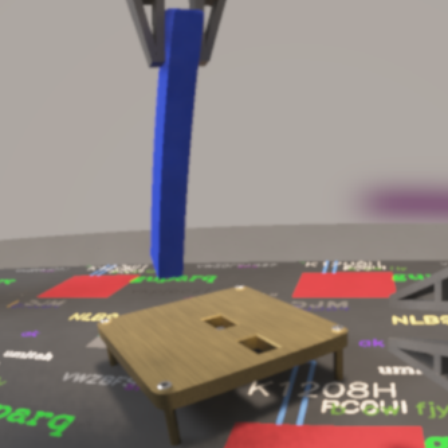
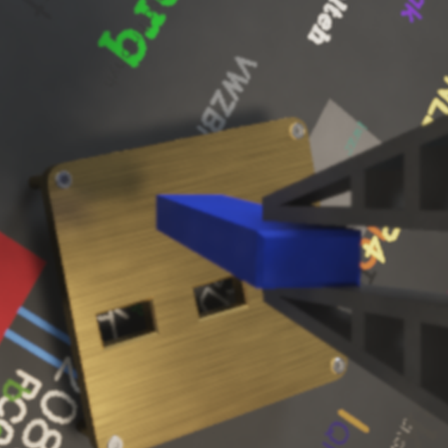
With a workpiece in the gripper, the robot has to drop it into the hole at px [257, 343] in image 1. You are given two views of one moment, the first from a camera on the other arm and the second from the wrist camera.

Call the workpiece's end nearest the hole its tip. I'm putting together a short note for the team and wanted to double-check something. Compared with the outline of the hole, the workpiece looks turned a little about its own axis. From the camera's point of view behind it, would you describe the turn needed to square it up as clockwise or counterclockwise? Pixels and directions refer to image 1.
Counterclockwise
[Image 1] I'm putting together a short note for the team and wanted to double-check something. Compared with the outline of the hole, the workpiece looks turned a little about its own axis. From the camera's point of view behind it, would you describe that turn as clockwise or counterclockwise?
Clockwise
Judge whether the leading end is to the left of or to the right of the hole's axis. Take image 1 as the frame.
left
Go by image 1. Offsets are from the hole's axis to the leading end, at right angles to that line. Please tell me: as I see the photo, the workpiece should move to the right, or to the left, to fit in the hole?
To the right
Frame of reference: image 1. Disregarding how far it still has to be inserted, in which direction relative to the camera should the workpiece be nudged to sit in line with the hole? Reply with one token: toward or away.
away
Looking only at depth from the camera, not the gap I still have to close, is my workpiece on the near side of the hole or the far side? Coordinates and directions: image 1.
It's on the near side.
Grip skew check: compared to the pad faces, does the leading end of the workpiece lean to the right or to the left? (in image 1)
left
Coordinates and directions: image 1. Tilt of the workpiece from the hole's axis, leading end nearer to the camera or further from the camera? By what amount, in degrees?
further, 17 deg
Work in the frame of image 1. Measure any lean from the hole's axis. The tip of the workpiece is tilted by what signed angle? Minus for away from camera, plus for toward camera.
-17°
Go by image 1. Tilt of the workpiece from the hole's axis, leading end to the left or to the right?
left
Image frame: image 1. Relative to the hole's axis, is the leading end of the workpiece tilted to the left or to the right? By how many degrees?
left, 8 deg
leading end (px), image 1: (166, 267)
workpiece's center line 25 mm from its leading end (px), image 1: (167, 213)
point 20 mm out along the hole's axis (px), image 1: (254, 303)
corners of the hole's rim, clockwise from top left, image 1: (236, 340), (256, 334), (279, 346), (258, 353)
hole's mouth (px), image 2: (127, 323)
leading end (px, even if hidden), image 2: (187, 211)
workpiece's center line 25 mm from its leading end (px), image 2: (207, 219)
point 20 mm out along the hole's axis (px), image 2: (155, 331)
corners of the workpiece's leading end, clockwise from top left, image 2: (159, 197), (216, 197), (215, 225), (158, 225)
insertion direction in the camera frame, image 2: [-0.40, 0.02, 0.91]
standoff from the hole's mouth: 43.6 mm
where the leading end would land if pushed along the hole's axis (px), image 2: (123, 211)
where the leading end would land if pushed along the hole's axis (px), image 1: (179, 361)
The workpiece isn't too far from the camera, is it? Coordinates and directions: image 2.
No, it isn't.
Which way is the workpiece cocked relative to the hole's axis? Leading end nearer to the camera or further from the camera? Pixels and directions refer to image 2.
further
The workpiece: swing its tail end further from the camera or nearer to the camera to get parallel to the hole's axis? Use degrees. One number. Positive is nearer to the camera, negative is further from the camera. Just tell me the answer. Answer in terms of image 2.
-17
